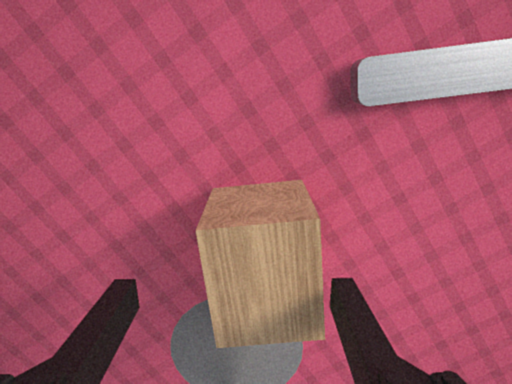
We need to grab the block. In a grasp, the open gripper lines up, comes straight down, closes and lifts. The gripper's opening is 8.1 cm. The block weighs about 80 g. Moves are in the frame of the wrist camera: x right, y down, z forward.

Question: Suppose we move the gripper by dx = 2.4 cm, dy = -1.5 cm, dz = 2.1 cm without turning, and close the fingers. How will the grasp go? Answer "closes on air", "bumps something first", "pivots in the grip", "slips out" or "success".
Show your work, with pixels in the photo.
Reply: Open fingertips: (203, 249) and (370, 248)
Their height above the table: 2.2 cm
Way in: clear.
The fingers overlap it by 3.0 cm from their tips.
Width at the pads: 4.6 cm
Once gripped, the pads press on it head-on.
Weight: about 80 g
Center of mass: (263, 256), 0.2 cm horizontally from the middle of where it's gripped
The pads can hold that.
Answer: success
